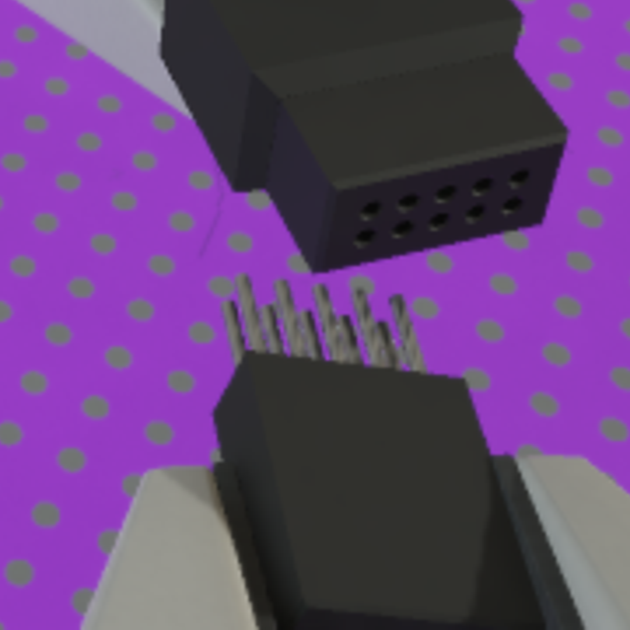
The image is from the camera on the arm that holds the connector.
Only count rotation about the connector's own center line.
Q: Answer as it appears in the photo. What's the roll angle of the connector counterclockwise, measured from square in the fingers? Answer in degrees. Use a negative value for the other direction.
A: -14

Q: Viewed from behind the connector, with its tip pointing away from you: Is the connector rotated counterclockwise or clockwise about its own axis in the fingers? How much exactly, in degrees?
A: Clockwise, 14°
